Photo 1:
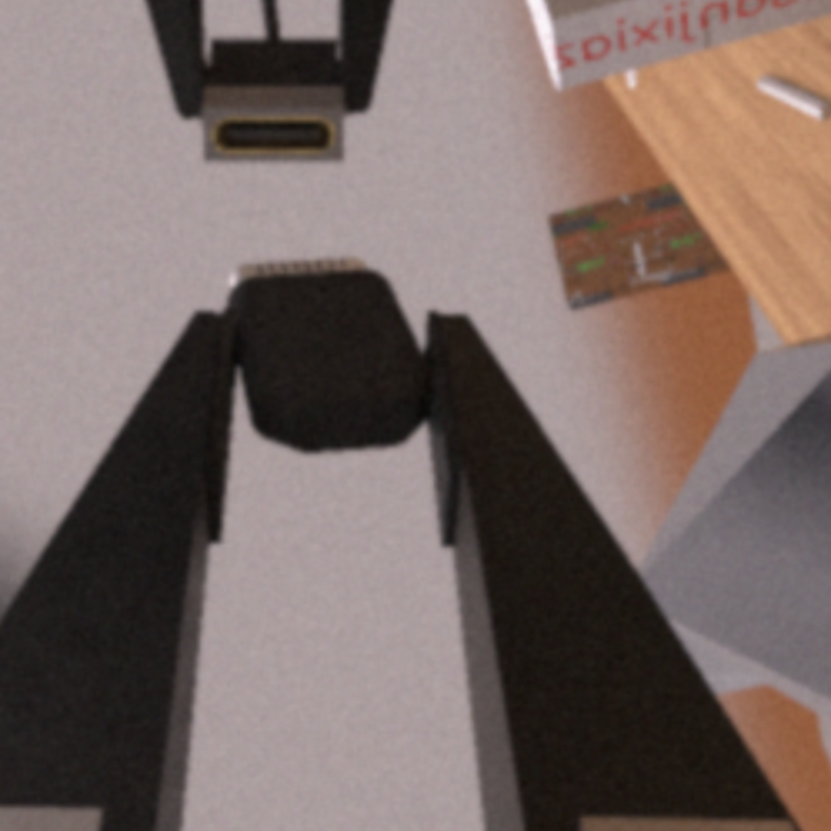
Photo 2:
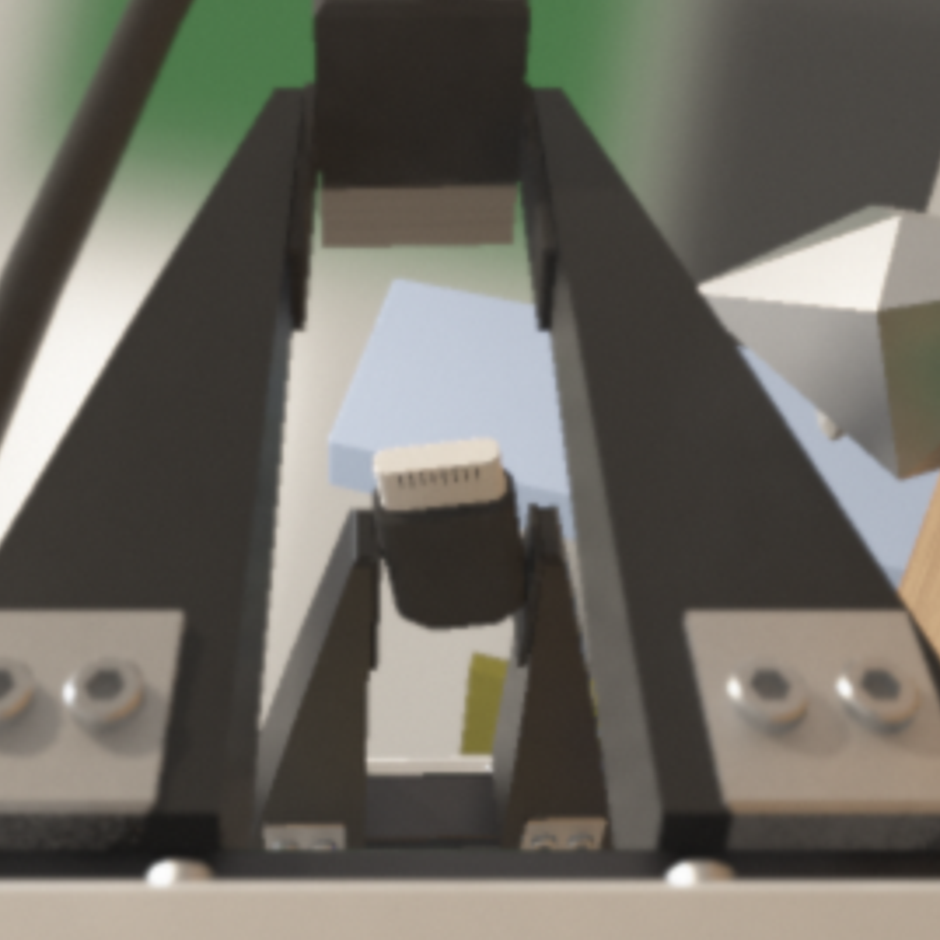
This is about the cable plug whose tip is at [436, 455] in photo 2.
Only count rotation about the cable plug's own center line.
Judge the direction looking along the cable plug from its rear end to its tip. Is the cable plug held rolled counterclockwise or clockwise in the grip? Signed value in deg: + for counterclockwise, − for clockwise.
0
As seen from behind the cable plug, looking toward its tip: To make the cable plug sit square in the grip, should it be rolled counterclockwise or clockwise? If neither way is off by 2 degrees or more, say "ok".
ok
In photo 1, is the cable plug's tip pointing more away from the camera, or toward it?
Away
